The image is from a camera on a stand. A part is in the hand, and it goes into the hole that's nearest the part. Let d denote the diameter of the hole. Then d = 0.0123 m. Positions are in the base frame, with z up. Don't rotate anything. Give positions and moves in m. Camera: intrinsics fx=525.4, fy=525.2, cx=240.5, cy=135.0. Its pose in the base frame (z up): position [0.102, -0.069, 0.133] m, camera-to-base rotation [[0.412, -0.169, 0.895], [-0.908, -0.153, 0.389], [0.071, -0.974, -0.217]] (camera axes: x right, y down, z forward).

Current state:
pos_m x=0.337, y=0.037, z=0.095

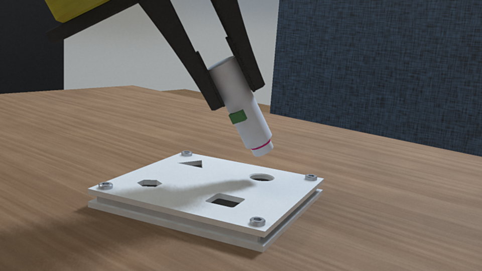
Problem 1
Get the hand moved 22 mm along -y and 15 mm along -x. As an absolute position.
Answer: x=0.322, y=0.015, z=0.095
